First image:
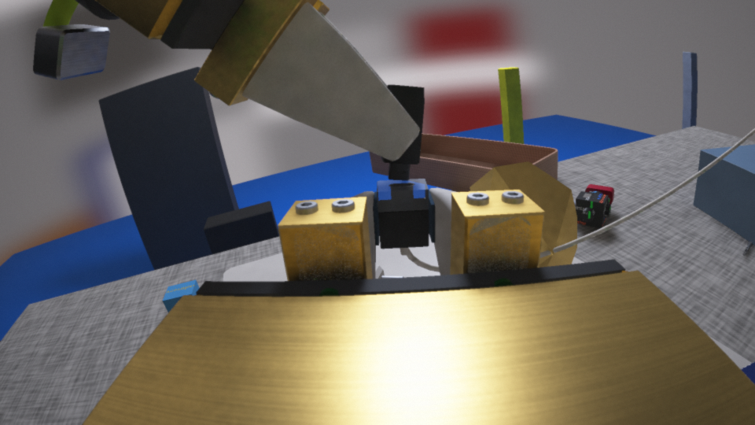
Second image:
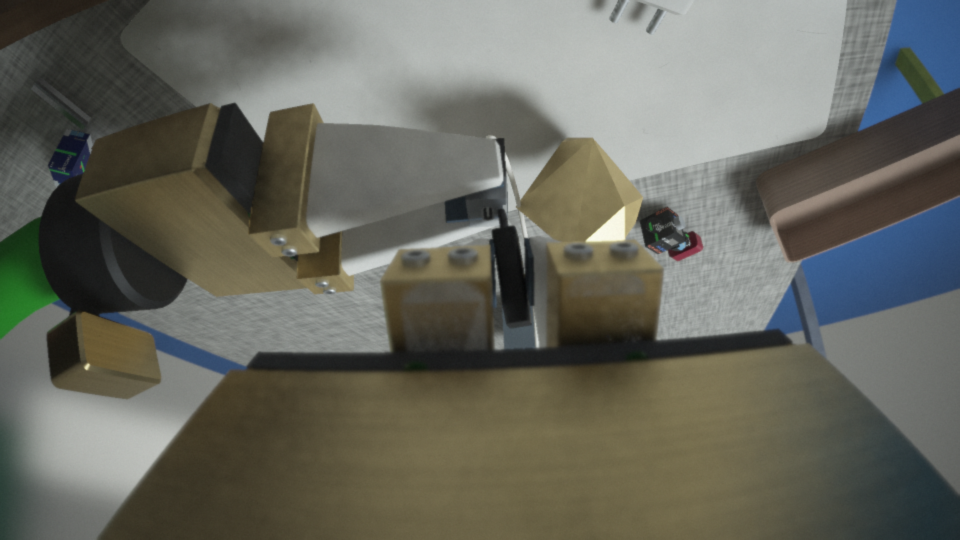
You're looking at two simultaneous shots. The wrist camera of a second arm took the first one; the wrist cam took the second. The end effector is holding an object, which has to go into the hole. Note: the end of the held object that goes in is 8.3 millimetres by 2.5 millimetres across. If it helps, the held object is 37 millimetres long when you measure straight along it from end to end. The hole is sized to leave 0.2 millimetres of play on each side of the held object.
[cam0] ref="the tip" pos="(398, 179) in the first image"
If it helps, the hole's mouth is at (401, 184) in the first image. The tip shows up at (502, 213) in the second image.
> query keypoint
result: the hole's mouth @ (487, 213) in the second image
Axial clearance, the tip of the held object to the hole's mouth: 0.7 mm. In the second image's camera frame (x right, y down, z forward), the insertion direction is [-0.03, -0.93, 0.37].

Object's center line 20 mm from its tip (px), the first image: (402, 129)
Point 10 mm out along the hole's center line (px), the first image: (400, 159)
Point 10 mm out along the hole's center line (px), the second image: (488, 241)
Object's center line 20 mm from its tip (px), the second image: (511, 272)
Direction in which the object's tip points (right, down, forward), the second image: [-0.13, -0.96, 0.25]
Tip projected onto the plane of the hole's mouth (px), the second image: (502, 211)
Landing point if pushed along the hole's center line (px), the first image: (398, 181)
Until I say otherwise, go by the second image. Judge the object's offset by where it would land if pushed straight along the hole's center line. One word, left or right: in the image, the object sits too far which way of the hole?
right
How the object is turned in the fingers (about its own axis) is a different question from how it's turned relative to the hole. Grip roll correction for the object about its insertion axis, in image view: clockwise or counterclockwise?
clockwise
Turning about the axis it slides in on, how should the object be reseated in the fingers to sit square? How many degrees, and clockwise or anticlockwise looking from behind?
7 degrees clockwise
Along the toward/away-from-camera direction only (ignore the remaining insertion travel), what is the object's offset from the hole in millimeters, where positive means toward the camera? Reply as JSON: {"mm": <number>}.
{"mm": 1.1}
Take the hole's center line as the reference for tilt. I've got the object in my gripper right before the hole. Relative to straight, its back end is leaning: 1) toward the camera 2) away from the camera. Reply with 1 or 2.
2
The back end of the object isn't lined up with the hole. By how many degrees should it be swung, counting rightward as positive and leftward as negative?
-6°
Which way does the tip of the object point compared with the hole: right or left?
Left
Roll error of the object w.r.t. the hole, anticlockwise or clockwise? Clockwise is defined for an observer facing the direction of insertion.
Anticlockwise
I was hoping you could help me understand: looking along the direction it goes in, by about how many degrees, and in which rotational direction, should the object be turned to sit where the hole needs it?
7° clockwise
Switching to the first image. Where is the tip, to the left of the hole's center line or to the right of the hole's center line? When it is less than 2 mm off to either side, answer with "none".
none
